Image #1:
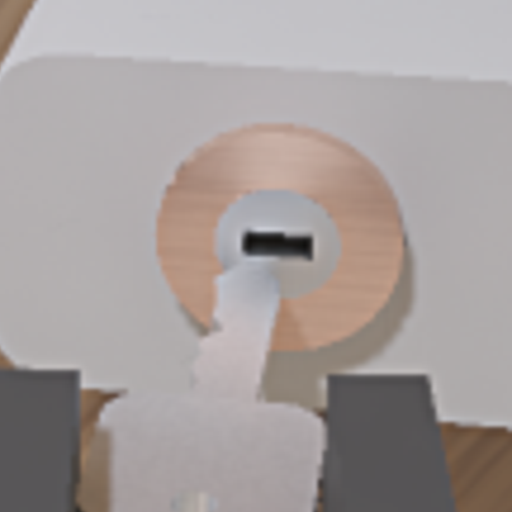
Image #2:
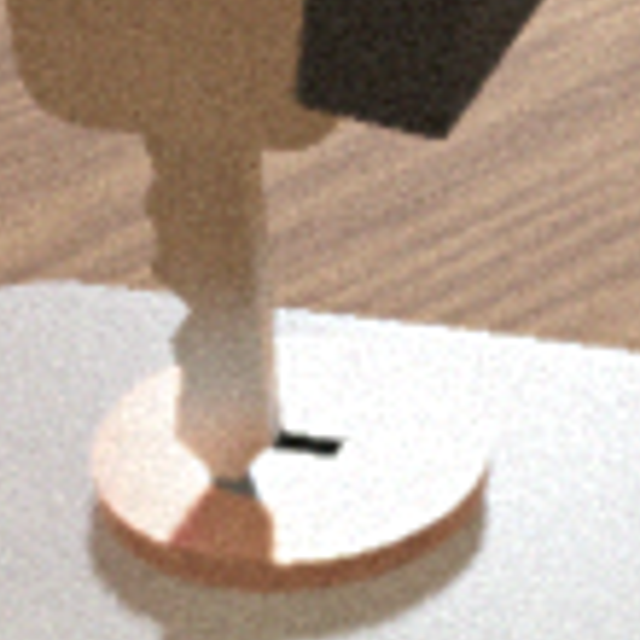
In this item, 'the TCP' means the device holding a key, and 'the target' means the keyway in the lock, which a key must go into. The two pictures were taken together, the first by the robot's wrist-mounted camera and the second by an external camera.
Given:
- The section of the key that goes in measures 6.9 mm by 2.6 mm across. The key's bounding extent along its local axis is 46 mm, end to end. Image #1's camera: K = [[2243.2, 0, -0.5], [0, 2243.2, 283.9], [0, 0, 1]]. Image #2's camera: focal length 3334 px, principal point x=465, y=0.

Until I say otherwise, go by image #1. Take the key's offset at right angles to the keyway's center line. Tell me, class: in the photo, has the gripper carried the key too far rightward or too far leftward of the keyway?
It has carried it too far leftward.
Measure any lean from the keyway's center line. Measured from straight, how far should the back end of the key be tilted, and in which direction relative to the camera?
2°, toward the camera
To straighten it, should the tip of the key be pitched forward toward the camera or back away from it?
The tip should be pitched back away from the camera.
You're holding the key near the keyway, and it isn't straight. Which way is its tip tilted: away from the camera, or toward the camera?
toward
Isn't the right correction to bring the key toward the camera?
Yes
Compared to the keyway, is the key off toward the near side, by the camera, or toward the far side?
Toward the far side, 4.1 mm.
